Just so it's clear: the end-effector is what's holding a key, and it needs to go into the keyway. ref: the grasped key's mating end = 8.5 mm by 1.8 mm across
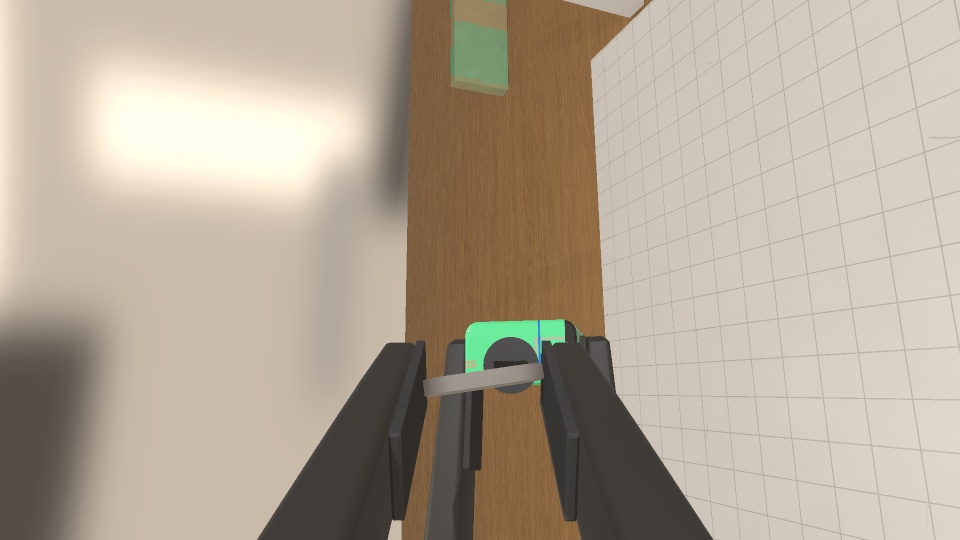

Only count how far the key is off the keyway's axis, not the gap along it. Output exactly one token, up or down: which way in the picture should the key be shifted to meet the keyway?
up
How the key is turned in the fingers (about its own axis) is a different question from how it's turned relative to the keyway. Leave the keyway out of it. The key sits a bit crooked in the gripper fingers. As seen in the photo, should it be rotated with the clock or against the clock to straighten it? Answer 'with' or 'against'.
with
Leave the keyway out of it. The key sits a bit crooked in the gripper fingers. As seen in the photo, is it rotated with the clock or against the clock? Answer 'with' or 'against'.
against
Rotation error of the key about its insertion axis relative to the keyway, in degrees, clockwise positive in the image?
-8.3
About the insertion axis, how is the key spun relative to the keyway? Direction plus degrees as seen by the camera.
CCW 8.3°
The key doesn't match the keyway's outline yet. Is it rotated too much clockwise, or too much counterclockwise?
It's rotated too much counterclockwise.
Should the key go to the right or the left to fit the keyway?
It should go to the right.
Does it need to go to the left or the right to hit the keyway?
right
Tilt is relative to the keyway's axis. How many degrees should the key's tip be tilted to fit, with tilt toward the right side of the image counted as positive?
13.4°
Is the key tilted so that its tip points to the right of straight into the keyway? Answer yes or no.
no
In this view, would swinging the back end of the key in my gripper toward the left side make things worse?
No
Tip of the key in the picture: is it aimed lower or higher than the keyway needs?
lower
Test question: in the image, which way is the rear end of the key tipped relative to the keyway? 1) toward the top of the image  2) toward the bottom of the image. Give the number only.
1
